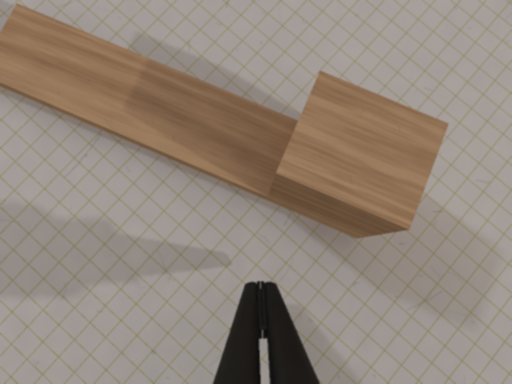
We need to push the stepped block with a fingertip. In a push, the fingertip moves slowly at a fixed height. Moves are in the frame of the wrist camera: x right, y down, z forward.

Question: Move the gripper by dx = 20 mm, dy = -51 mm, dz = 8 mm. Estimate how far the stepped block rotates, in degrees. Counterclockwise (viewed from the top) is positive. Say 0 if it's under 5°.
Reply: 18

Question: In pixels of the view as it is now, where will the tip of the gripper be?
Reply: (313, 141)

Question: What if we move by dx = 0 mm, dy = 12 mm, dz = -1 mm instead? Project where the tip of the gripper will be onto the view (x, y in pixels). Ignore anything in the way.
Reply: (260, 322)
